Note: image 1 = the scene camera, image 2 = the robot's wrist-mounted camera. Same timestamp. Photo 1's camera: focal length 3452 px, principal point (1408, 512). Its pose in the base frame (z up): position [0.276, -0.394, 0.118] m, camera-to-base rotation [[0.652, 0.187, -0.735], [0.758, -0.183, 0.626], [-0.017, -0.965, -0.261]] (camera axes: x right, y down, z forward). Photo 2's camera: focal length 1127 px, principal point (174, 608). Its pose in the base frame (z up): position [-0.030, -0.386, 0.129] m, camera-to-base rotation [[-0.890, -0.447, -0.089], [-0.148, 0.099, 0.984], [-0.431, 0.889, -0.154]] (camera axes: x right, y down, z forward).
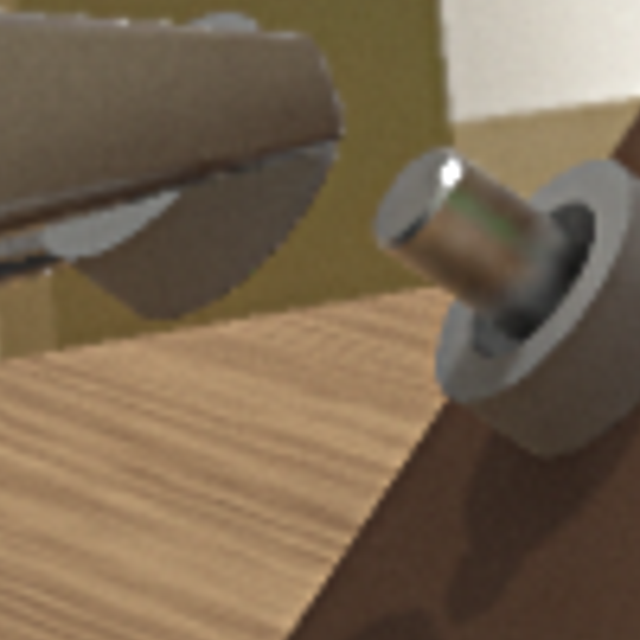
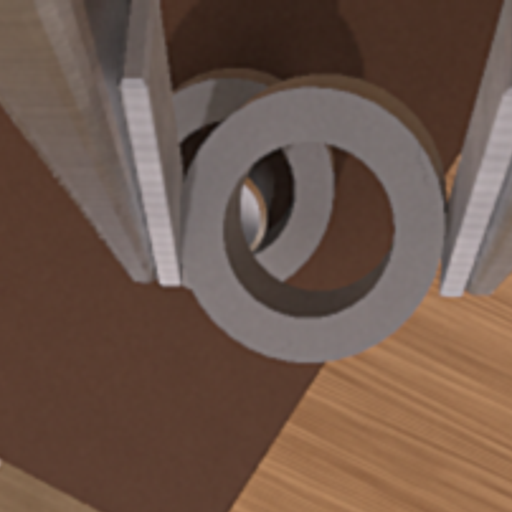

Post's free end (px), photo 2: (218, 219)
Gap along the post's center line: 10.1 mm
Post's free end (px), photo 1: (411, 194)
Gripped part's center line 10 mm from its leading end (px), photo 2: (307, 232)

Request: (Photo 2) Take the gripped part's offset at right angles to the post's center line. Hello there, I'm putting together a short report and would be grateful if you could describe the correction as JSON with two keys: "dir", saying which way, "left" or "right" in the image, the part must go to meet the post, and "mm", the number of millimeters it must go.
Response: {"dir": "left", "mm": 12.0}

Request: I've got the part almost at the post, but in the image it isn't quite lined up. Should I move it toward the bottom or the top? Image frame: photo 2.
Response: bottom

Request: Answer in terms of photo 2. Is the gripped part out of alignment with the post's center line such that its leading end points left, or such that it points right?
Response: Right
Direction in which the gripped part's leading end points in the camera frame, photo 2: [0.22, -0.52, 0.82]
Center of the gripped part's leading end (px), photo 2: (319, 210)
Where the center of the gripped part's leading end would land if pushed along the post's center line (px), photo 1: (323, 259)
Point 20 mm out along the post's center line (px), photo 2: (201, 265)
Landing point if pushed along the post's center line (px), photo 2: (320, 190)
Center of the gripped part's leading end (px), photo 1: (235, 199)
